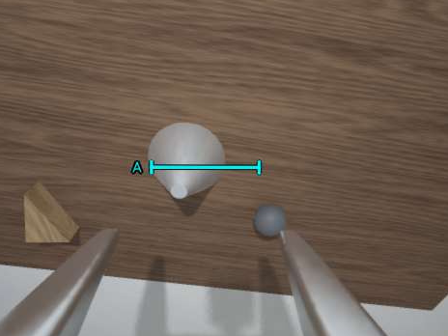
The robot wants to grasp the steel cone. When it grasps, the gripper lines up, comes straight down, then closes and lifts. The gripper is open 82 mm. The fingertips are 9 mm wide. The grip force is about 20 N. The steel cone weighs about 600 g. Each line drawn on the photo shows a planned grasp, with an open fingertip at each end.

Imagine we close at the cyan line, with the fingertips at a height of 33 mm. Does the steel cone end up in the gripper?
No.
